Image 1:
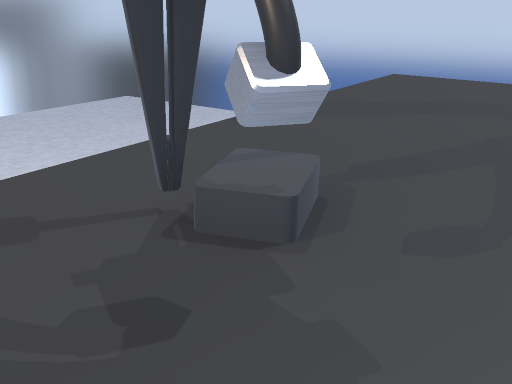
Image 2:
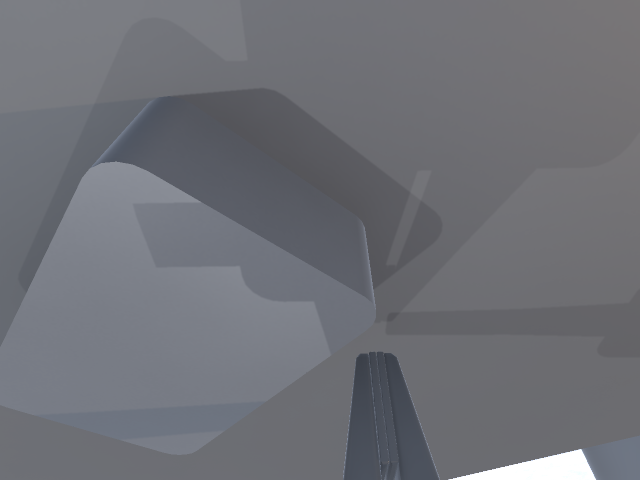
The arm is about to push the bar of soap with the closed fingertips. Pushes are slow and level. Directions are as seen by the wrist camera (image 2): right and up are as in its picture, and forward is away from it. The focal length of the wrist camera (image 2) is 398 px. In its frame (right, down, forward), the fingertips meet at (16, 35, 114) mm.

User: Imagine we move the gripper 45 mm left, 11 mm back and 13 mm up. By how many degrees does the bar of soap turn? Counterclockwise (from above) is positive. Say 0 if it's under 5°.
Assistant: 0

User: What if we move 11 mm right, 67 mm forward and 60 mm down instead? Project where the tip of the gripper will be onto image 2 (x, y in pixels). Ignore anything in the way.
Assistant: (378, 448)

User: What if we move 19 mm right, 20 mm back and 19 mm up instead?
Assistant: (469, 309)

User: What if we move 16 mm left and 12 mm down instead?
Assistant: (319, 405)
